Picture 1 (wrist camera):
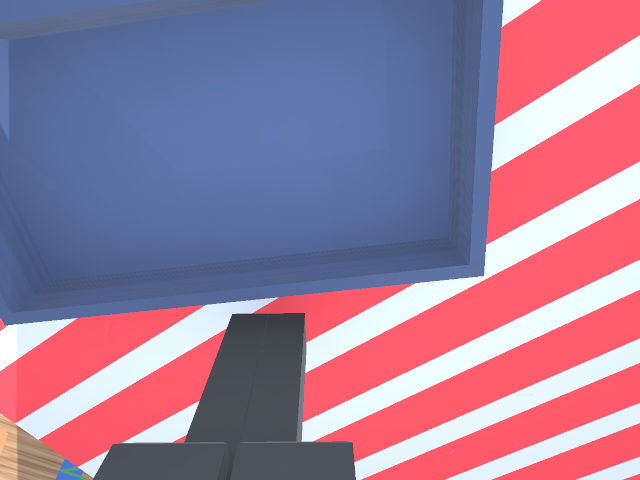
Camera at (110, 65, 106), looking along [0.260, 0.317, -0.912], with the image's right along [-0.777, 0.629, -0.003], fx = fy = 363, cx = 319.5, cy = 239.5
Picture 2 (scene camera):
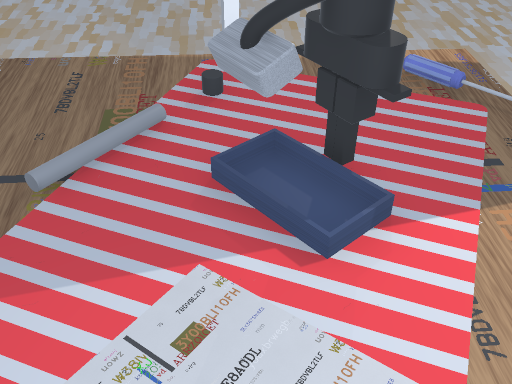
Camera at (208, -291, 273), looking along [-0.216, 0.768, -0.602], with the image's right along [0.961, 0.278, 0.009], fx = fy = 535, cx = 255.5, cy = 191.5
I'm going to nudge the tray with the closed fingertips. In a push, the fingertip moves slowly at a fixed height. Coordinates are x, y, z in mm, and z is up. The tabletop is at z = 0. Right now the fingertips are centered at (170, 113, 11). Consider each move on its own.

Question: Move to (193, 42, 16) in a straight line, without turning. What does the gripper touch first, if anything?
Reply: The tray

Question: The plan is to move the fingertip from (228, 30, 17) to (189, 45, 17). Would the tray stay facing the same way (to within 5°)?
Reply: Yes

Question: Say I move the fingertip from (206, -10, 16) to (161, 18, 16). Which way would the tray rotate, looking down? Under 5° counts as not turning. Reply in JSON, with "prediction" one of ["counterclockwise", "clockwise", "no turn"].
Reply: {"prediction": "clockwise"}

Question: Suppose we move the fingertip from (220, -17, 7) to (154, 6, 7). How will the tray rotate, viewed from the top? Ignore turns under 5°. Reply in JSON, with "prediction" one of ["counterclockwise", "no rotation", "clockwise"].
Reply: {"prediction": "clockwise"}

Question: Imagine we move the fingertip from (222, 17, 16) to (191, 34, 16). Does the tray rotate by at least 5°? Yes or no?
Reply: No
